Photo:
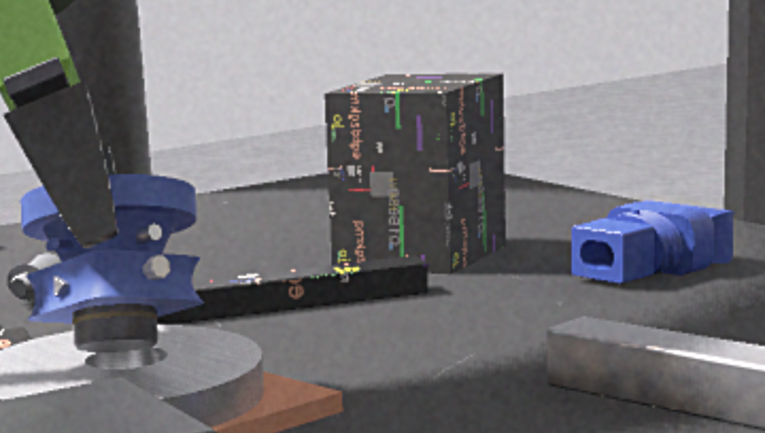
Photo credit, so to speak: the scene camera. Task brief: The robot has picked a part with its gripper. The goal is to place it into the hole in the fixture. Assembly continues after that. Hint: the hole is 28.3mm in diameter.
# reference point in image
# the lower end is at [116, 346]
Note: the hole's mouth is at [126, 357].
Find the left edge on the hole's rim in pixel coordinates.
[84, 361]
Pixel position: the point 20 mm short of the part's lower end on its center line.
[112, 286]
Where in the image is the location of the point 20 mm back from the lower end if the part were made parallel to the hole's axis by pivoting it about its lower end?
[111, 287]
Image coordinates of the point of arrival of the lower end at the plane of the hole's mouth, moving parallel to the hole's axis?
[118, 371]
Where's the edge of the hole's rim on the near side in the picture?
[127, 368]
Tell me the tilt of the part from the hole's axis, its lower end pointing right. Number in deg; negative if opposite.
-1.5
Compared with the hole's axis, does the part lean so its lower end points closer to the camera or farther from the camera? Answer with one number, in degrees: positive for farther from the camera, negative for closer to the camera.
-23.3
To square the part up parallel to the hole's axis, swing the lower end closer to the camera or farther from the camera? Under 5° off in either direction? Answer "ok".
Farther
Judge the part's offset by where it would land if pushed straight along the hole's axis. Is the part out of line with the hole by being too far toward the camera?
Yes
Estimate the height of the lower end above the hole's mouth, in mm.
9
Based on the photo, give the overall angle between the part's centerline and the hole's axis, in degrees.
23.3
